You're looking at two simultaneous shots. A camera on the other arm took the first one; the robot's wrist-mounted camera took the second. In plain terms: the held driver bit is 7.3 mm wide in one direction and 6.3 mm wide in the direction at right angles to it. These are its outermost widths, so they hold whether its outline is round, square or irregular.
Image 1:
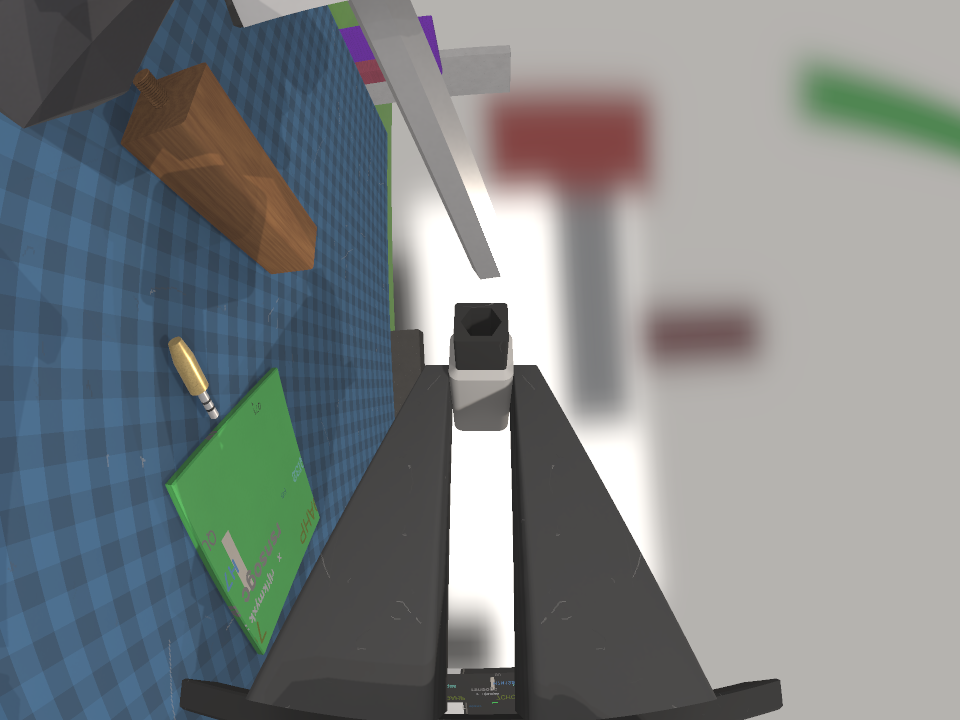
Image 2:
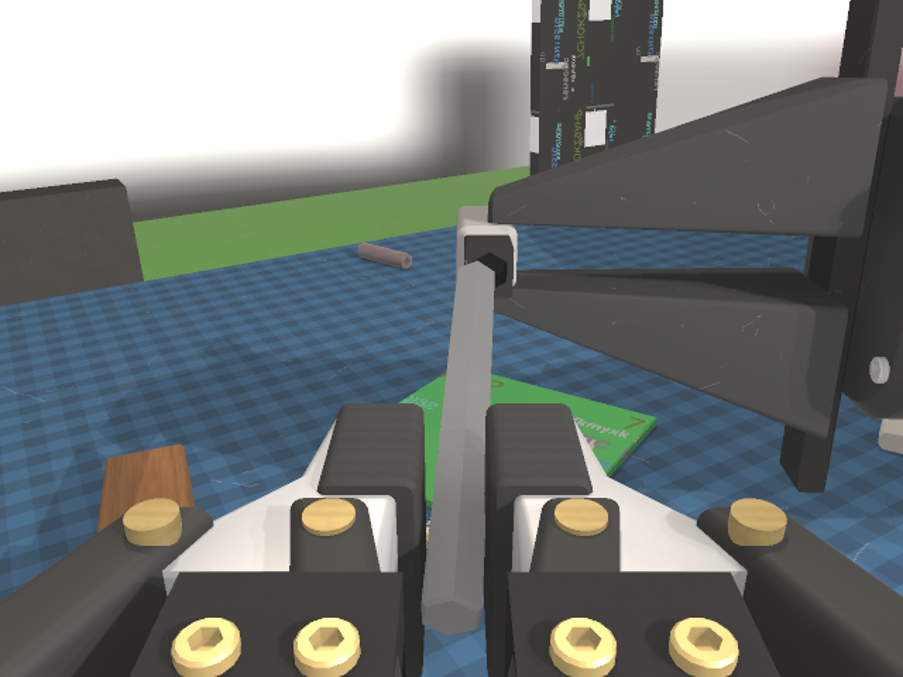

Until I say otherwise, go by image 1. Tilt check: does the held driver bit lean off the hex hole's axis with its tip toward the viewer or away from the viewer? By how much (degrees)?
Toward, 3°

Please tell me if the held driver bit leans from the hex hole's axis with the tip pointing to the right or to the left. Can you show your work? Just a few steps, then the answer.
Tip at (493, 266)
30 mm back along its center line: (429, 113)
If it were straight, that would be at (497, 109)
The difference has a component of 69.0 px to the left
At about 7.59 px/mm, that's 69.0 / 7.59 = 9.1 mm
Its rear end leans asin(9.1 / 30) = 18° that way, so its tip points to the right
So: Right

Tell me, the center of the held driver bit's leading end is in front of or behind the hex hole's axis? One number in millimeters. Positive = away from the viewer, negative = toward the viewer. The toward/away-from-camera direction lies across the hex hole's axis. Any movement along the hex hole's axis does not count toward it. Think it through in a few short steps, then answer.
Image 1: tip at (493, 266), hex hole at (481, 321)
Image 2: tip at (475, 277), hex hole at (489, 272)
Let g be the gap along the axis, d the offset away from image 1's camera, and s the offset to the right in image 1
s ≈ 2.0 mm
In image 1 it looks 9.5 mm out along the axis: 0.61 g + 0.79 d - 0.01 s = 9.5
In image 2 it looks -2.5 mm across the axis (right is positive): -0.98 d + 0.19 s = -2.5
Solving: g = 11.8 mm, d = 2.9 mm
So: 2.9
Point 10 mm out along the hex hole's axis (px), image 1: (481, 286)
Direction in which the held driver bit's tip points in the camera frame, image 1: [0.30, 0.56, 0.77]
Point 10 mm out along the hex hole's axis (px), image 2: (491, 286)
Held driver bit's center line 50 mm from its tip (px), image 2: (459, 497)
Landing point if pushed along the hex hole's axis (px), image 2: (473, 261)
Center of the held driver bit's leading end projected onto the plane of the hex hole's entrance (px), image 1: (491, 309)

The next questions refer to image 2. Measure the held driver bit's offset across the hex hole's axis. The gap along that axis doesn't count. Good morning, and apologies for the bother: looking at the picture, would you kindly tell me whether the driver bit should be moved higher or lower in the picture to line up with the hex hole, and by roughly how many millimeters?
Lower, by 2.1 mm
